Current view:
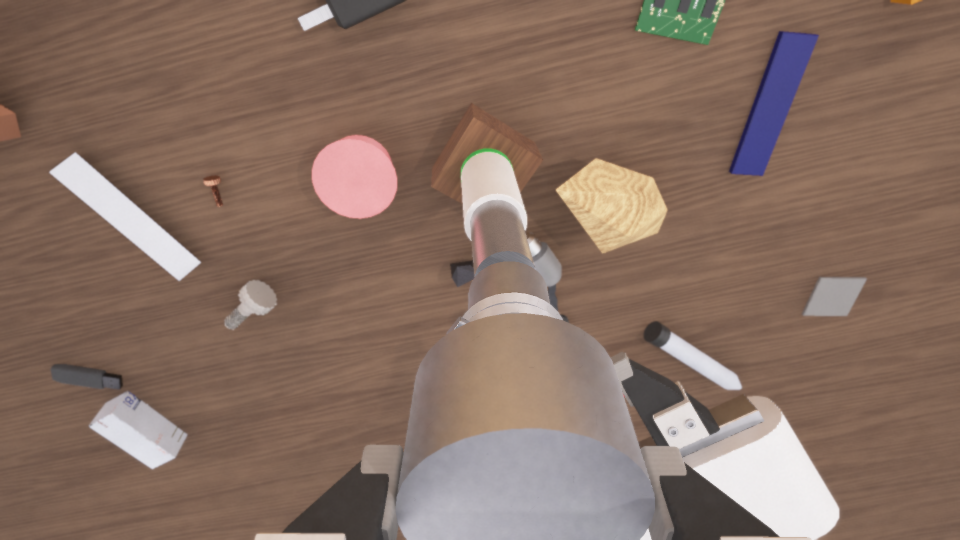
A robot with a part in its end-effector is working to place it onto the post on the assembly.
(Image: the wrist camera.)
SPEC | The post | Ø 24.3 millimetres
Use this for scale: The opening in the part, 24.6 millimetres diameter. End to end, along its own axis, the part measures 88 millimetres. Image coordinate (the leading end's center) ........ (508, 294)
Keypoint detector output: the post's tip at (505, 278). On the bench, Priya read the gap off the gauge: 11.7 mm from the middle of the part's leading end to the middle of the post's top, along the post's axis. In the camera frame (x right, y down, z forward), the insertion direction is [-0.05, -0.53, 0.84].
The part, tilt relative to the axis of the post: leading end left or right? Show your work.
Leading end at (508, 294)
50 mm back along its center line: (515, 393)
If it were straight, that would be at (525, 393)
The difference has a component of 10.5 px left
At about 3.48 px/mm, that's 10.5 / 3.48 = 3.0 mm
Its back end leans asin(3.0 / 50) = 3° that way, so its leading end points right
Answer: right
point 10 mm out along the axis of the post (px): (508, 292)
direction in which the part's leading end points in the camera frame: [0.01, -0.53, 0.85]
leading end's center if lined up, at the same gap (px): (508, 295)
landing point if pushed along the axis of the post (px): (504, 277)
